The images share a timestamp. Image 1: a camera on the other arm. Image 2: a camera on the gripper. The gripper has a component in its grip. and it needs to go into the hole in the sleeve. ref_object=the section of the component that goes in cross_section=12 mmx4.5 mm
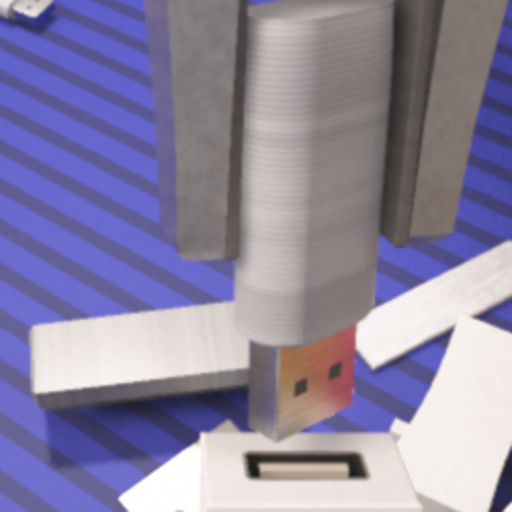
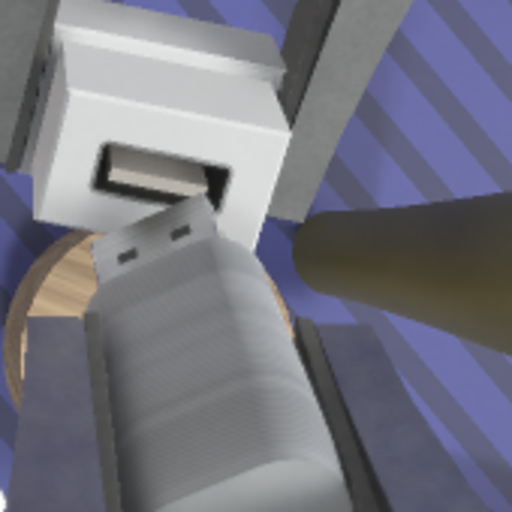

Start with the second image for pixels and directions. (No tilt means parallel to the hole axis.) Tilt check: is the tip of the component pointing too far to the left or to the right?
left

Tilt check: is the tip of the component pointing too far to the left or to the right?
left

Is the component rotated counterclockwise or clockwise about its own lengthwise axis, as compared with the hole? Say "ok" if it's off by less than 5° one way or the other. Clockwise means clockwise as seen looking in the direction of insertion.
counterclockwise

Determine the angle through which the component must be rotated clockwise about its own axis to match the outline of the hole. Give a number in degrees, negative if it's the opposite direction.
39

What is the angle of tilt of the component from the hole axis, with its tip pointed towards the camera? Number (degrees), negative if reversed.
0

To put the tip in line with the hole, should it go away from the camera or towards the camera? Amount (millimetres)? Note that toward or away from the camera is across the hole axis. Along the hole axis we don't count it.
3.8 mm towards

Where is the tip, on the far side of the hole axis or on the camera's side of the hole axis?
far side

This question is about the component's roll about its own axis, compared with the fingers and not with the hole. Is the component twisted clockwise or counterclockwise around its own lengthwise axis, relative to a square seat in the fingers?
counterclockwise
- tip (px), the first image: (300, 416)
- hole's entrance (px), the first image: (305, 465)
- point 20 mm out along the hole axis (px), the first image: (319, 296)
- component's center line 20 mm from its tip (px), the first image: (307, 247)
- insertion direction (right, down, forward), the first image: [0.00, 0.89, 0.45]
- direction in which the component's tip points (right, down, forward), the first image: [0.04, 0.88, 0.47]
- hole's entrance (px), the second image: (161, 178)
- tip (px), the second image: (155, 234)
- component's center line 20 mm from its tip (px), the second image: (187, 348)
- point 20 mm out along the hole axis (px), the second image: (183, 284)
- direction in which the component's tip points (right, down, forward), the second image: [-0.02, -0.36, 0.93]
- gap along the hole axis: 3.7 mm
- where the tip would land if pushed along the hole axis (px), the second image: (152, 216)
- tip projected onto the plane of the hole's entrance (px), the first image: (298, 445)
